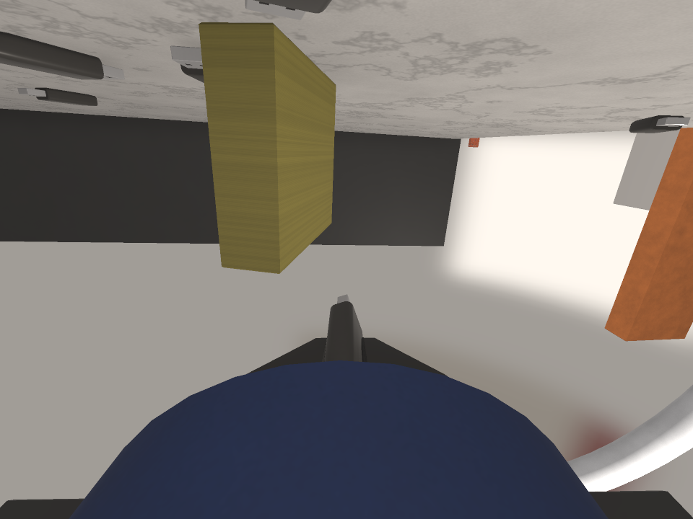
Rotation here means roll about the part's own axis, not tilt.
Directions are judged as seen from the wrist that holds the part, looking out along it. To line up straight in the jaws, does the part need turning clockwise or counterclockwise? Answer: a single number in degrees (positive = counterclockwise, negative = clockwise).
-18
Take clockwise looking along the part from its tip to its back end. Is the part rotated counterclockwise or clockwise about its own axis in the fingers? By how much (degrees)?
18° clockwise
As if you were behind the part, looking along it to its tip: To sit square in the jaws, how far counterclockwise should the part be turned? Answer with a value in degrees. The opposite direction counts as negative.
-18
